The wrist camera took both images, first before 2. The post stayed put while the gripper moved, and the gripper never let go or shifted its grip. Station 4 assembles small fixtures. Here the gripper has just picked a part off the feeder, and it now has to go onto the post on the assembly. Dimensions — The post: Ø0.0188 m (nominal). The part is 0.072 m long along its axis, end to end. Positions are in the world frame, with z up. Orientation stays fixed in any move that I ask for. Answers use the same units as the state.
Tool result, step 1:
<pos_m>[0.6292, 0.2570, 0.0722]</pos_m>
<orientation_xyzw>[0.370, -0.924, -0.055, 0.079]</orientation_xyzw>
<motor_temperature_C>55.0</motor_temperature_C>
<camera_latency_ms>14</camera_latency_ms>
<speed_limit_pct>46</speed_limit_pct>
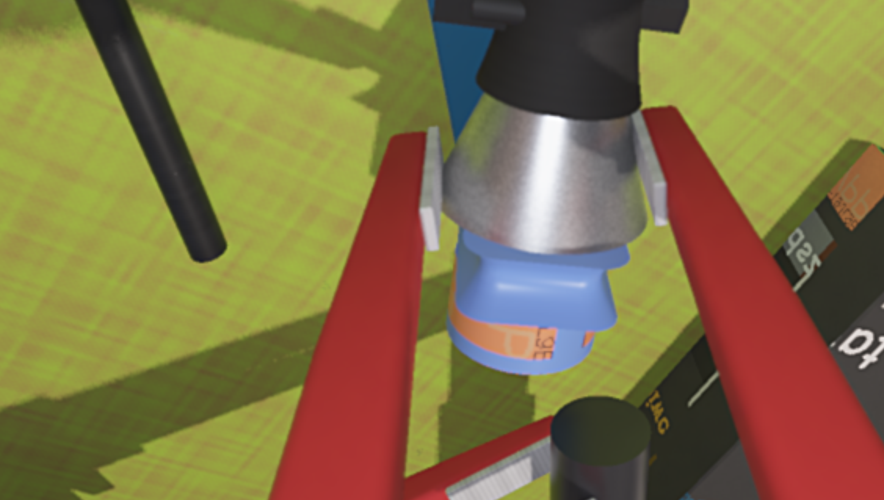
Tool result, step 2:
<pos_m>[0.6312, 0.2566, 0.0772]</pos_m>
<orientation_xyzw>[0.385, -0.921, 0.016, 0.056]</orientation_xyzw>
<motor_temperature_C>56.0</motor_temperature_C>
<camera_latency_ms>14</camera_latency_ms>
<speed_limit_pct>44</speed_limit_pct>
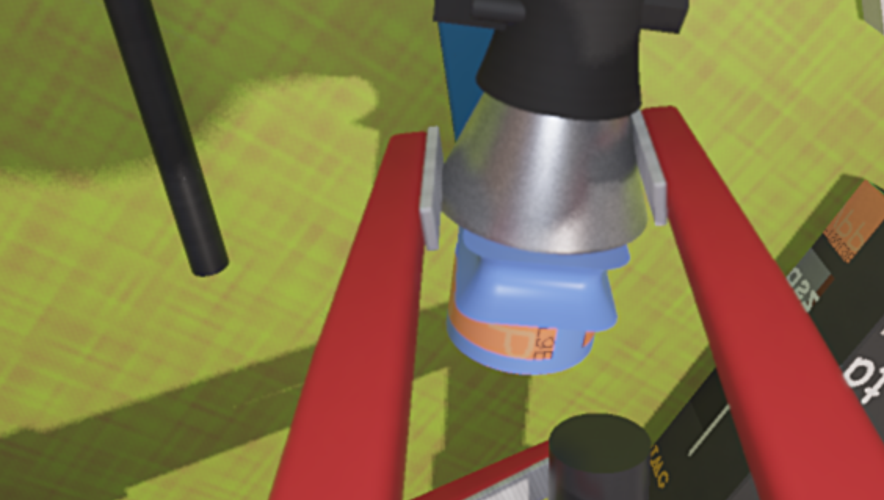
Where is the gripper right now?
[0.6312, 0.2566, 0.0772]
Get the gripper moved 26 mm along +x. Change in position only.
[0.0260, 0.0000, 0.0000]
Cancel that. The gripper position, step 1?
[0.6292, 0.2570, 0.0722]
